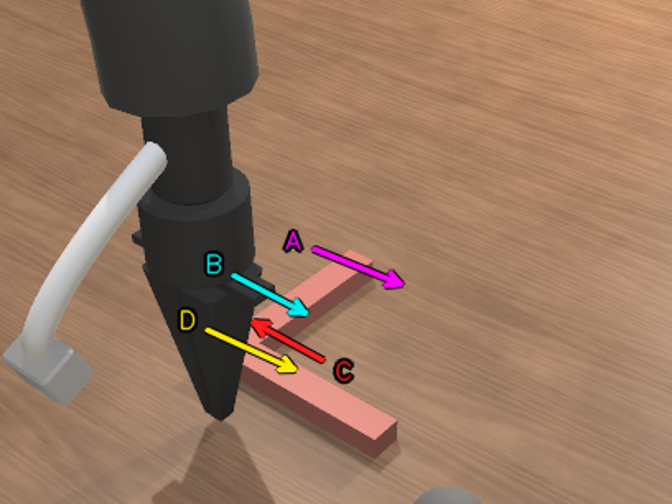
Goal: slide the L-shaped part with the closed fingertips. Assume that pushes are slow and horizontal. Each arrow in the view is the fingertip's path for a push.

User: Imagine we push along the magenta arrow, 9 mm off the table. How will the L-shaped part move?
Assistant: It slides, and turns clockwise by about 25° (seen from above).

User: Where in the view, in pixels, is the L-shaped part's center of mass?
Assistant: (304, 348)
